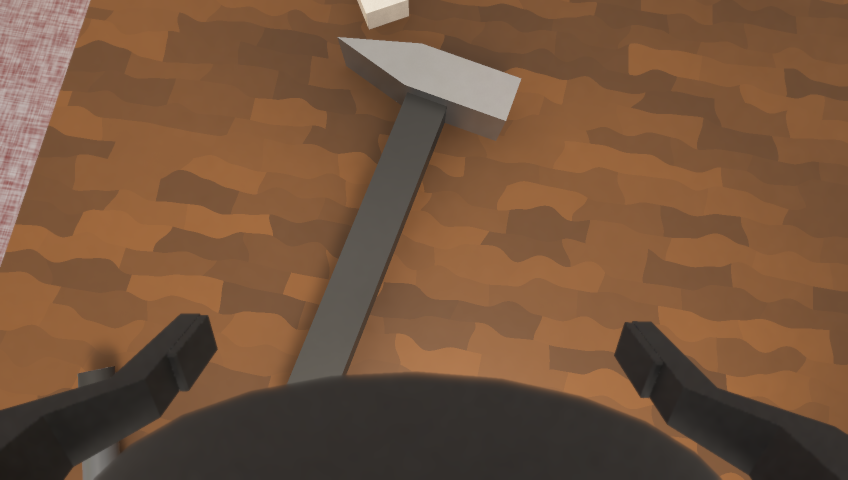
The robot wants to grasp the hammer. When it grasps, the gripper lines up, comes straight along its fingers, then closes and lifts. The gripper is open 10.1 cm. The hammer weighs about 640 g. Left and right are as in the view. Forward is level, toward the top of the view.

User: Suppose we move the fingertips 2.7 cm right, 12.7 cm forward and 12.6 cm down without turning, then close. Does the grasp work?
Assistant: Yes

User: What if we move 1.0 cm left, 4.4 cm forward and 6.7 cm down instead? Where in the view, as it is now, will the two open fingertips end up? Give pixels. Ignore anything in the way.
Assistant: (280, 214) and (508, 219)

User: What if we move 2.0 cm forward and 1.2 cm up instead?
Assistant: (192, 245) and (639, 254)

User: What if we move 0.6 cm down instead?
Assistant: (226, 329) and (606, 336)

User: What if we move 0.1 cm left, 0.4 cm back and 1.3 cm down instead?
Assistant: (235, 340) and (591, 346)
